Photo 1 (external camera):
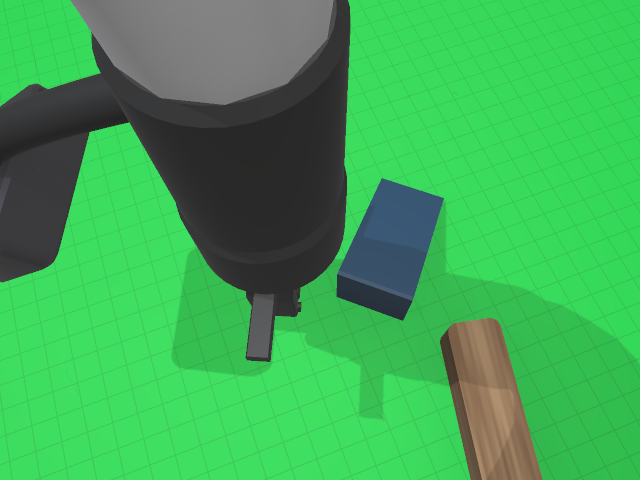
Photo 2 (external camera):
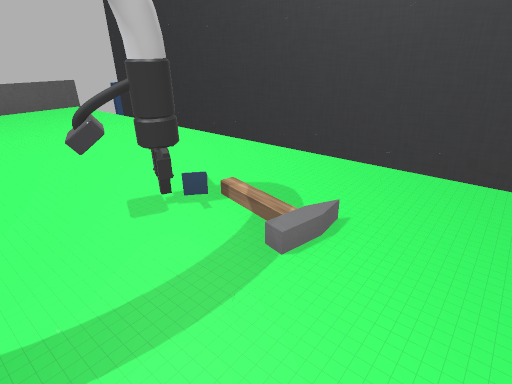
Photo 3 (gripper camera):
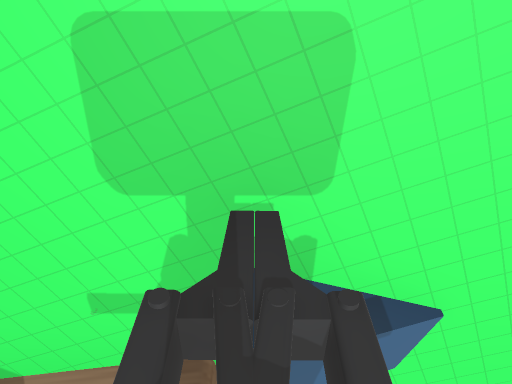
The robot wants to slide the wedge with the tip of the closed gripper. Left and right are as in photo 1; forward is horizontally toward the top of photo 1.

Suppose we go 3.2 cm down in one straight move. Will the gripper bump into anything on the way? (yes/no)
yes
